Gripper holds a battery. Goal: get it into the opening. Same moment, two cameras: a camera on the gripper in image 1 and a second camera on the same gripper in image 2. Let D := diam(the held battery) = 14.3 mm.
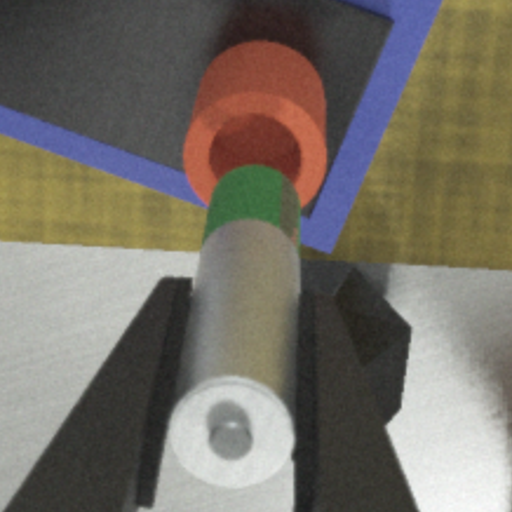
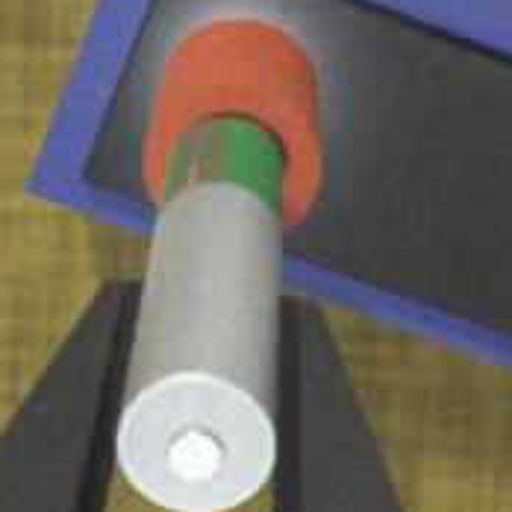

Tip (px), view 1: (255, 205)
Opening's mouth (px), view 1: (254, 158)
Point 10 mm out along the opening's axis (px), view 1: (251, 189)
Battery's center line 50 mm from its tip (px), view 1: (231, 435)
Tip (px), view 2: (225, 168)
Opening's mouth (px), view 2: (232, 166)
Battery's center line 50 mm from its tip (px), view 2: (195, 447)
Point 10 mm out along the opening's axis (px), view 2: (228, 206)
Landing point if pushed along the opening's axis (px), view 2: (228, 138)
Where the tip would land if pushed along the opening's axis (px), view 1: (257, 180)
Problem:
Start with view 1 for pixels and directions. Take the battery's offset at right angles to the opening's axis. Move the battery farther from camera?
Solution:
No
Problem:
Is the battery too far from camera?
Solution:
Yes
